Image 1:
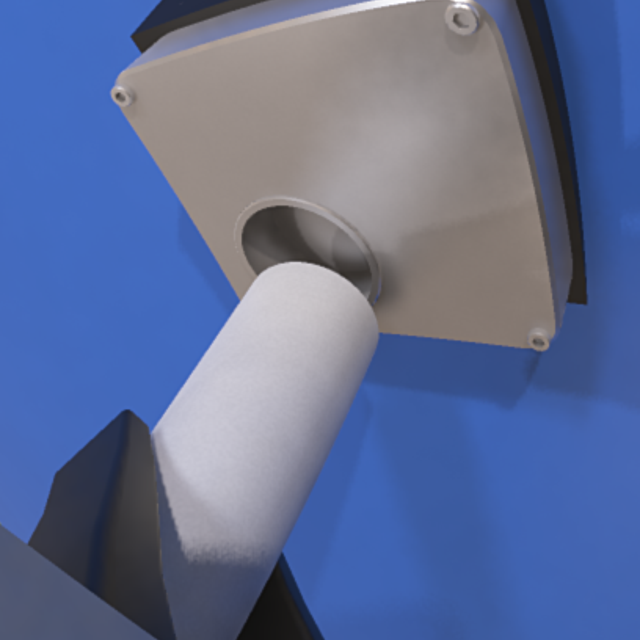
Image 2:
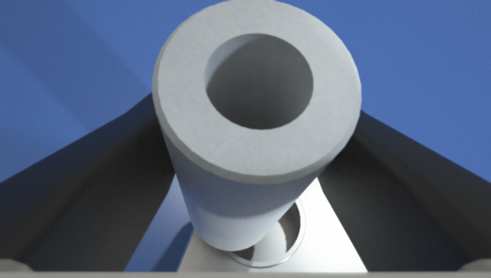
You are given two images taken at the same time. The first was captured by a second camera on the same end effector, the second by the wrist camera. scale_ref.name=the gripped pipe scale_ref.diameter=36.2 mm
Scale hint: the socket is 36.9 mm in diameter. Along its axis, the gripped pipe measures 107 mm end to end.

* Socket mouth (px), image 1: [305, 262]
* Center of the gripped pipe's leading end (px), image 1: [312, 320]
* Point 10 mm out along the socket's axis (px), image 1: [289, 288]
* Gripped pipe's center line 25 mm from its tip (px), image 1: [277, 384]
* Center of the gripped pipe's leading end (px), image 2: [232, 206]
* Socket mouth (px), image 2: [259, 219]
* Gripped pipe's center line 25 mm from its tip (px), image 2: [235, 192]
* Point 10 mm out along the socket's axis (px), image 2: [259, 211]
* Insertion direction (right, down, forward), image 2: [0.00, 0.50, 0.87]
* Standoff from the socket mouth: 9.3 mm
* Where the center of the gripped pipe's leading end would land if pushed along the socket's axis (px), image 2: [232, 214]
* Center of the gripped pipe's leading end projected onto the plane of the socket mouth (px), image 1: [325, 296]
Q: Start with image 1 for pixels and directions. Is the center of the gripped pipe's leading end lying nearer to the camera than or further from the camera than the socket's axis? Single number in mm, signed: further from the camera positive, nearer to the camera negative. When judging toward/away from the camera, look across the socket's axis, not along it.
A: 7.7
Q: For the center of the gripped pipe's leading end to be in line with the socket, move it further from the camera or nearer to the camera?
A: Nearer
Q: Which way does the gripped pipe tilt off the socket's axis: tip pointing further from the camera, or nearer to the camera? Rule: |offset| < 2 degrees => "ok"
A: Further
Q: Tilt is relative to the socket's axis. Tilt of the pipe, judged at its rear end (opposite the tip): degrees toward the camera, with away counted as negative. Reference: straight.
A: 10°
